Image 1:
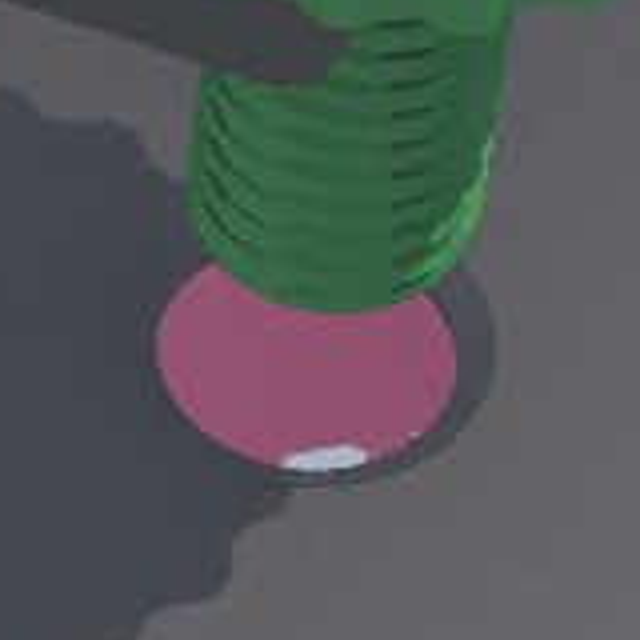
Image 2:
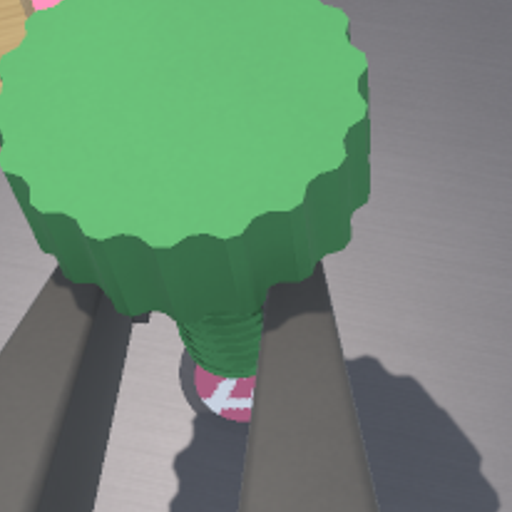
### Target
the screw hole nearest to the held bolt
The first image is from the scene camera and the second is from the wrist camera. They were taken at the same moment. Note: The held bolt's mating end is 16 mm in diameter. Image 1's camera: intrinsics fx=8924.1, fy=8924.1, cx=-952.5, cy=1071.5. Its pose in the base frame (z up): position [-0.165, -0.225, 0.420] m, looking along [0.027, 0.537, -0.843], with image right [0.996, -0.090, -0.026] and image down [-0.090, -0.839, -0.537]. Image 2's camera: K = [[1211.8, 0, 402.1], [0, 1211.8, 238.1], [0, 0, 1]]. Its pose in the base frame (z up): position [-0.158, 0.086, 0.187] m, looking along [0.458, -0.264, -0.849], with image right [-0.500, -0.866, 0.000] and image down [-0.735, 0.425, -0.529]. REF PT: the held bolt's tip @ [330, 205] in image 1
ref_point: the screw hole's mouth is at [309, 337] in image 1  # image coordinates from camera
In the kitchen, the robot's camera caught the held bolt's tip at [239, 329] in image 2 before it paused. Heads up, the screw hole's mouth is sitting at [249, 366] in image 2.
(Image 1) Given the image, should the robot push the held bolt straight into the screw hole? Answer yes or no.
Yes. It's lined up and straight, so guide it straight in.
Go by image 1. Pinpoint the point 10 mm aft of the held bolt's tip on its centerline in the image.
[348, 88]
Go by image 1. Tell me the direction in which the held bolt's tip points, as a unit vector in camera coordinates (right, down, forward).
[0.03, 0.54, 0.84]
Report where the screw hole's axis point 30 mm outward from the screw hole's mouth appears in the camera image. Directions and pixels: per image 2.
[223, 261]
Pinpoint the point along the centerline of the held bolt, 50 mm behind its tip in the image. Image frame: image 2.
[184, 105]
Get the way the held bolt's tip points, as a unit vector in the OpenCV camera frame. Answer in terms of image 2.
[0.00, 0.53, 0.85]
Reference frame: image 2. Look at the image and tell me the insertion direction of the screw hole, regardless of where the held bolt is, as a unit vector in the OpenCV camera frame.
[0.00, 0.53, 0.85]
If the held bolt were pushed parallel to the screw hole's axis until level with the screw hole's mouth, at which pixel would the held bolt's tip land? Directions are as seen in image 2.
[248, 366]
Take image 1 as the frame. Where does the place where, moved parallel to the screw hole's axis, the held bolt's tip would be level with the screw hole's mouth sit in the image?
[310, 336]
